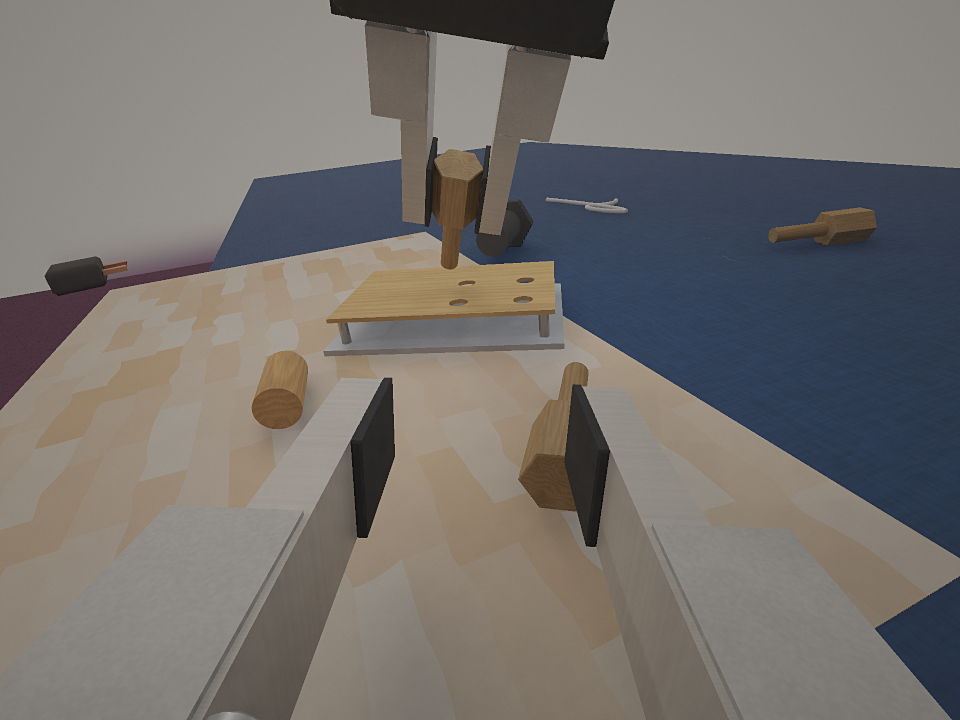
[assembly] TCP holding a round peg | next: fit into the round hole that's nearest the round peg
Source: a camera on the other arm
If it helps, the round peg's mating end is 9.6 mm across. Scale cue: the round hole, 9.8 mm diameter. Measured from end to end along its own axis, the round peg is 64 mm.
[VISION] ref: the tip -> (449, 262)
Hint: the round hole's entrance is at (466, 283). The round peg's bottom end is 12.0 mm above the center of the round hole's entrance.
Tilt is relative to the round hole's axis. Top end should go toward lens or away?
away
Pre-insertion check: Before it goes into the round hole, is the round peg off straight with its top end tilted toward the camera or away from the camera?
Its top end is tilted 32.6° toward the camera.
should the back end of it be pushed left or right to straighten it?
left
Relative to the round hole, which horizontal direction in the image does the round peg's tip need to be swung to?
Right
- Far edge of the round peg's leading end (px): (449, 256)
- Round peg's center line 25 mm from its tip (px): (452, 229)
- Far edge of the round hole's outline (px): (466, 280)
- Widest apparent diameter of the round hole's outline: 17 px
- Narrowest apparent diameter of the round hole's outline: 6 px
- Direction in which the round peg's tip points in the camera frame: [-0.12, 0.51, 0.85]
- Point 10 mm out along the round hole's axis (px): (464, 265)
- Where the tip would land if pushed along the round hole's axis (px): (451, 283)
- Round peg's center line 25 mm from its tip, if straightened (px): (443, 216)
